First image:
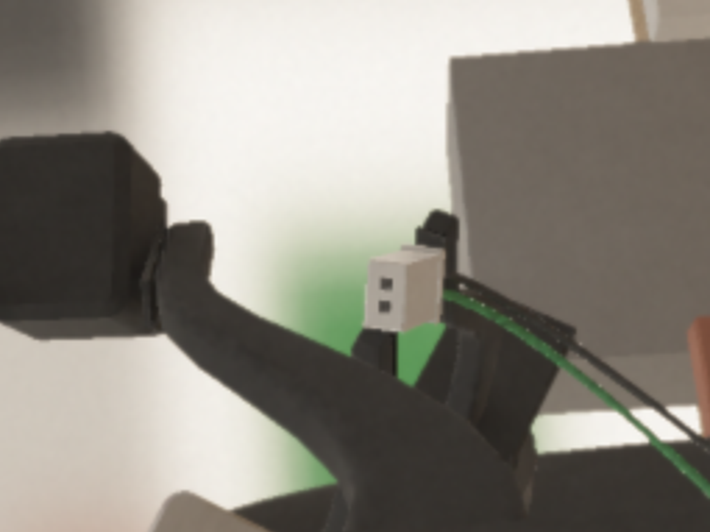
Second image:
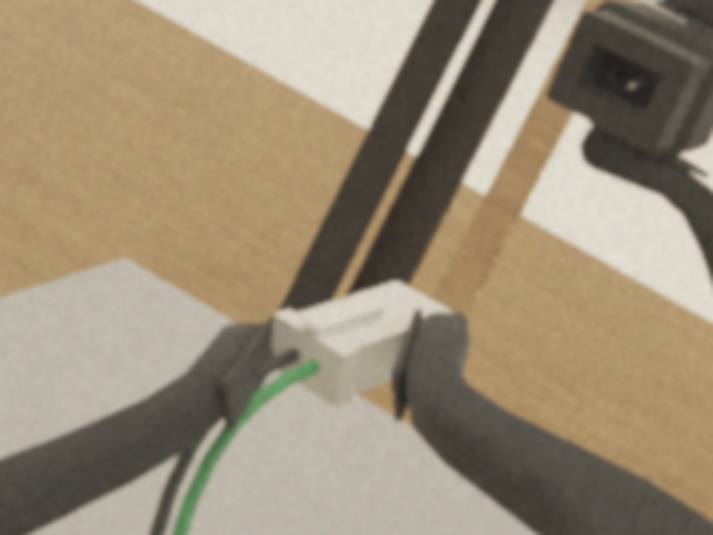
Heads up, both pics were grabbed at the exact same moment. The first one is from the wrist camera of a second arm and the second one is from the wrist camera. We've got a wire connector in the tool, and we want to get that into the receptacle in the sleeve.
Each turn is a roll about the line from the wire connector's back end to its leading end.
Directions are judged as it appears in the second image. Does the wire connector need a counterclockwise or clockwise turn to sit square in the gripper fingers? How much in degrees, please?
Counterclockwise, 16 degrees
